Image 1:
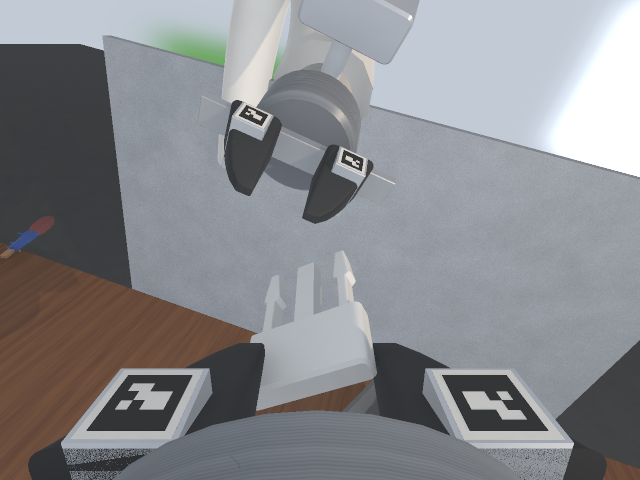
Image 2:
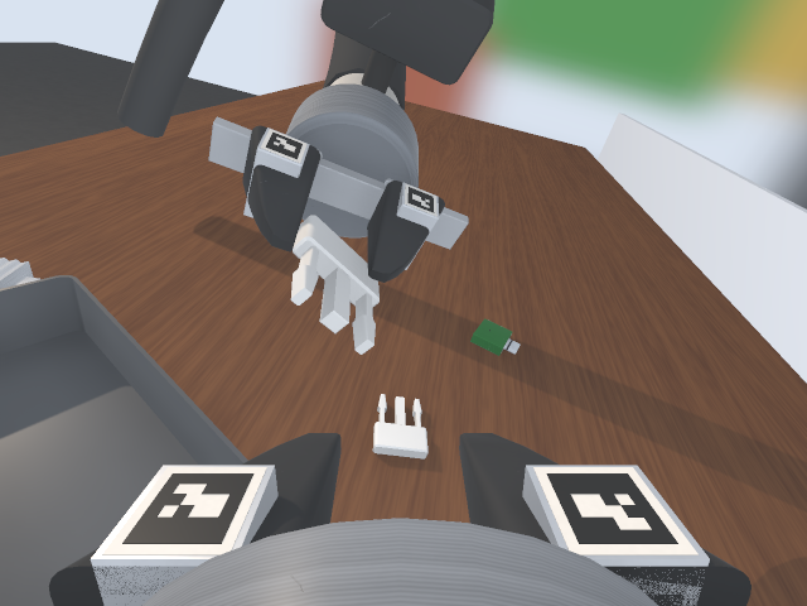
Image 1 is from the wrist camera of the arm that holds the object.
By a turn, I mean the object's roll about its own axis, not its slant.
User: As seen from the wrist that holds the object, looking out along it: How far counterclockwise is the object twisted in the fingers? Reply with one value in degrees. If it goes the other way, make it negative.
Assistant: 26
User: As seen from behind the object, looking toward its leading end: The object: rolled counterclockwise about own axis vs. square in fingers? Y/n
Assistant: Yes
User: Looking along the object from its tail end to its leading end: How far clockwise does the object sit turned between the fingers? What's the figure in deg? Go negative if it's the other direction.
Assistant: -26
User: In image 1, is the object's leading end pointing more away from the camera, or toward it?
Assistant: Away
